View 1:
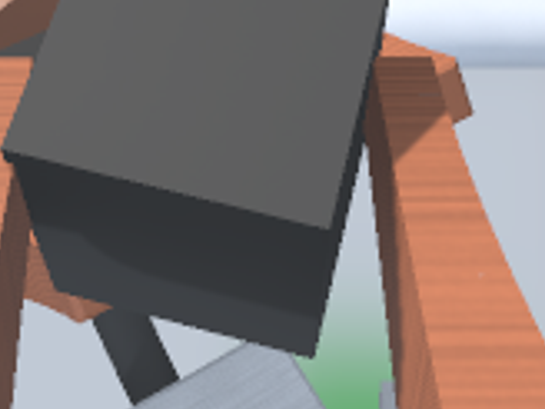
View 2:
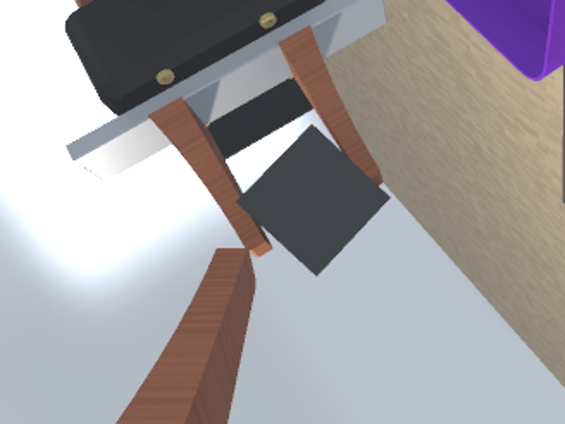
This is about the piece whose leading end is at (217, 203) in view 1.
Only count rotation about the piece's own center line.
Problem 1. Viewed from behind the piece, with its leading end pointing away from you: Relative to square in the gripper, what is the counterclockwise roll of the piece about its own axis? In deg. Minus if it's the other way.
-16
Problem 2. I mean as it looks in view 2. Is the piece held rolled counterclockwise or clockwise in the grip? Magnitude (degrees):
counterclockwise, 16 deg
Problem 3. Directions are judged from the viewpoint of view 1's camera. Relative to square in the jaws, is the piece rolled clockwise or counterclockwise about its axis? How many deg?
clockwise, 16 deg
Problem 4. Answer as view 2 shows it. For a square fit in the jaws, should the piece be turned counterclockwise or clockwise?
clockwise
